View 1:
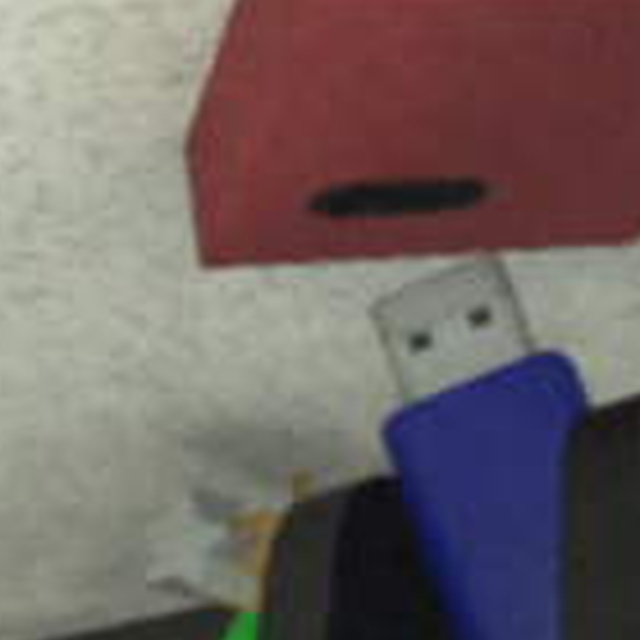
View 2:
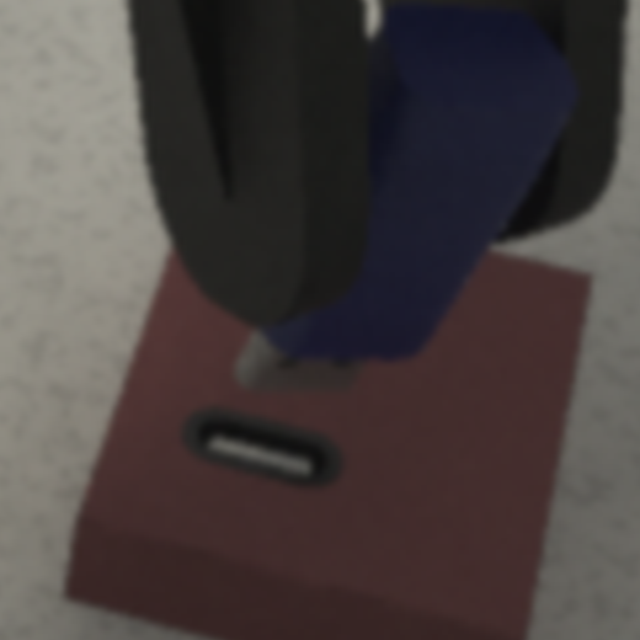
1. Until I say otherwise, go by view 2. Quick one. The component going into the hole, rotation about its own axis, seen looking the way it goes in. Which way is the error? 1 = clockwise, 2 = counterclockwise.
2
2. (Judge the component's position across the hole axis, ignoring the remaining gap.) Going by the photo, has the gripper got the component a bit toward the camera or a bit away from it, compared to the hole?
A bit away from the camera, 1.1 mm.
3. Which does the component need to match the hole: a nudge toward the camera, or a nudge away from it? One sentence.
It needs a nudge toward the camera.
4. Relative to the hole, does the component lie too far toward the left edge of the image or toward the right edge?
It lies too far toward the right edge.
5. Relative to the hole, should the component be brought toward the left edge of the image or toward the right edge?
It should be brought toward the left edge.
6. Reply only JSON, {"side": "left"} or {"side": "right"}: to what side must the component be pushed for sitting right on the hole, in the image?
{"side": "left"}
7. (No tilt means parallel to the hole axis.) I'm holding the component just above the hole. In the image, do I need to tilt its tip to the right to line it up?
Yes
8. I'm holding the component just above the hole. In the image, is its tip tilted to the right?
No
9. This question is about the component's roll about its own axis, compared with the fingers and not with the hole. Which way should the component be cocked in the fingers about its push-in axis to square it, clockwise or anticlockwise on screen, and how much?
anticlockwise, 17°
